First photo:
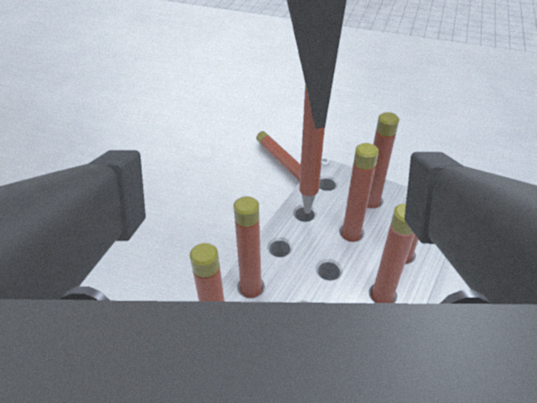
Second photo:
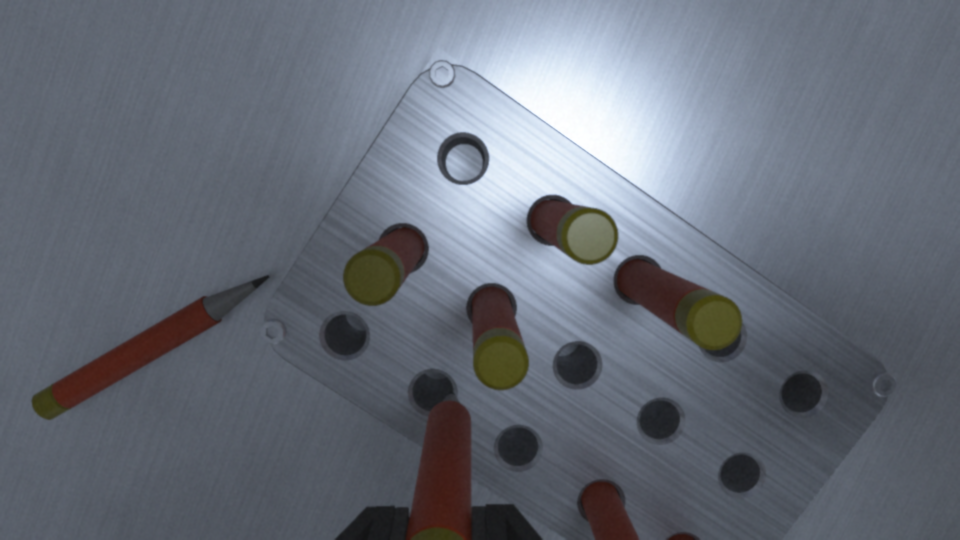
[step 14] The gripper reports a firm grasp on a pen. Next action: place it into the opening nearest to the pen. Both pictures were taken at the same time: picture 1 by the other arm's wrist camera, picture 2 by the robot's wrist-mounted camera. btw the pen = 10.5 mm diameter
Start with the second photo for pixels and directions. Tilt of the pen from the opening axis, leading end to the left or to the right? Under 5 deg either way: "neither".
neither

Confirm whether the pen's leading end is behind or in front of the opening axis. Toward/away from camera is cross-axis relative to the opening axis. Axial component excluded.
In front

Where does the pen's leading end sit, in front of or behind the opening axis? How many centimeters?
0.11 cm in front
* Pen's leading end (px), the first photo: (306, 218)
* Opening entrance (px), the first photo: (304, 213)
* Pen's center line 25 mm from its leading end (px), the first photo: (309, 185)
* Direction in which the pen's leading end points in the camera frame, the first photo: [0.01, 0.71, 0.70]
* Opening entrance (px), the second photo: (432, 392)
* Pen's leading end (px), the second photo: (452, 393)
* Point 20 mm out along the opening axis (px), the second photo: (428, 417)
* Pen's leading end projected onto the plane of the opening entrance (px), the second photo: (452, 391)
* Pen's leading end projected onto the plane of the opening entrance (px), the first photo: (306, 220)
